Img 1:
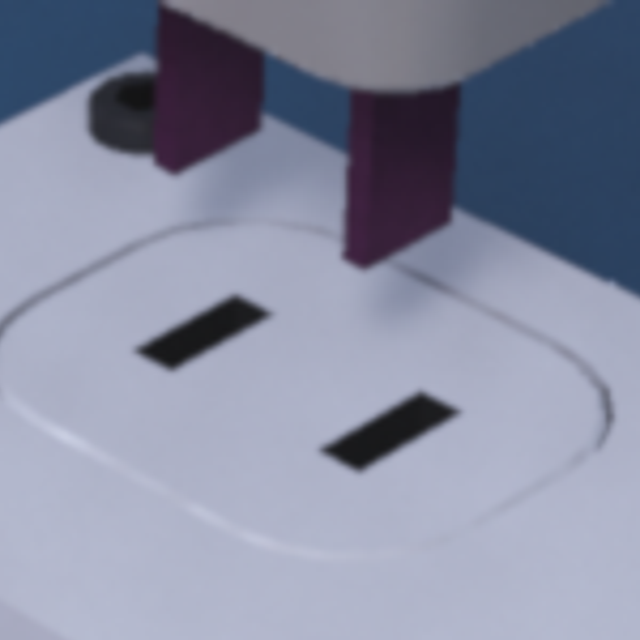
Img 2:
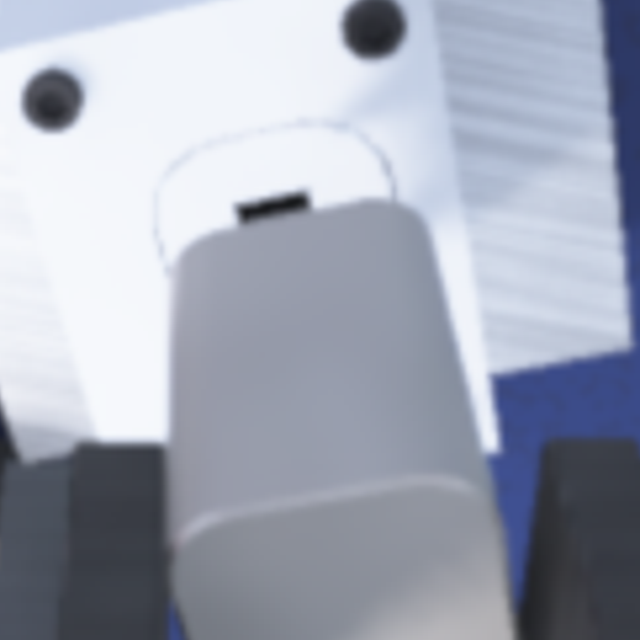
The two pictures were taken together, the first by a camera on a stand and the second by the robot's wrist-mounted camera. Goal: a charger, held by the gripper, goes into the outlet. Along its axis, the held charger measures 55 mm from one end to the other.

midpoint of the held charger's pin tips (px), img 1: (301, 200)
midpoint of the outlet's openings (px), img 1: (295, 381)
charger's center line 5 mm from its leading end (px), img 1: (305, 111)
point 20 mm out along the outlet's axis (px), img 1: (312, 25)
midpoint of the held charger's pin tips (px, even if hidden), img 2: (310, 279)
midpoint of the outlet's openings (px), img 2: (285, 263)
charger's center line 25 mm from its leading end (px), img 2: (328, 428)
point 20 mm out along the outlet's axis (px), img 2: (295, 372)
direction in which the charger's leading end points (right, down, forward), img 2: [0.05, -0.59, 0.81]
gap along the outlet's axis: 8.3 mm
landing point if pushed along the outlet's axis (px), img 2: (305, 237)
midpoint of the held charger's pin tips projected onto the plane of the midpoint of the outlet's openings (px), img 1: (294, 343)

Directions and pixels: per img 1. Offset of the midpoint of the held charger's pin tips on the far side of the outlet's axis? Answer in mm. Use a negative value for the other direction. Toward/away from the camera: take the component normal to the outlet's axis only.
+3.5
